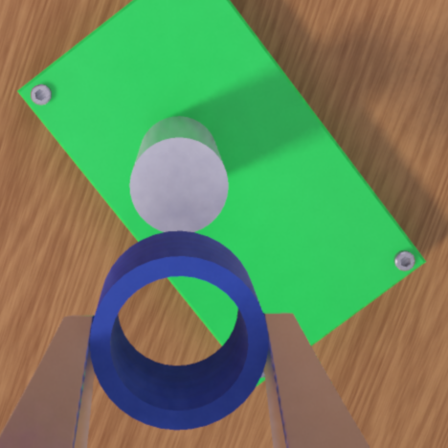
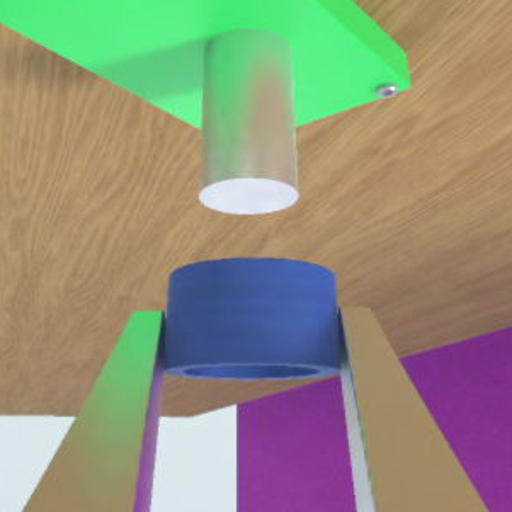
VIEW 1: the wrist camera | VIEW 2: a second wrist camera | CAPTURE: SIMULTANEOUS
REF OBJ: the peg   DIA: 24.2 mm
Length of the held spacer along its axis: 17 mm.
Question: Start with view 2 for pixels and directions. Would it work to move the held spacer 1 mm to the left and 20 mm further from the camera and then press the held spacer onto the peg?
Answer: Yes. It's already straight, so go ahead.
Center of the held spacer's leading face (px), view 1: (177, 307)
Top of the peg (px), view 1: (179, 186)
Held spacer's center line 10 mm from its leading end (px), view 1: (178, 327)
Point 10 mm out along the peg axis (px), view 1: (179, 196)
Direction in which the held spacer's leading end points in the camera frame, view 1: [-0.03, -0.07, 1.00]
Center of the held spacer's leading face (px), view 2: (252, 277)
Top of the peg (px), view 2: (248, 197)
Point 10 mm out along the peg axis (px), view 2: (249, 237)
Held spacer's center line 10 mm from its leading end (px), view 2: (252, 330)
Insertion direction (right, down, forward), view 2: [-0.02, -0.87, 0.50]
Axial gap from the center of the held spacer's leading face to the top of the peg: 24 mm
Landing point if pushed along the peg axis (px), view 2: (250, 163)
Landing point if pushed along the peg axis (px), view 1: (177, 265)
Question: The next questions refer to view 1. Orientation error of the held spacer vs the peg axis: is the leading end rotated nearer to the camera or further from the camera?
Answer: Further
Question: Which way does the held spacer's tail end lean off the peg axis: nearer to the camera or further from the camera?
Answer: Nearer
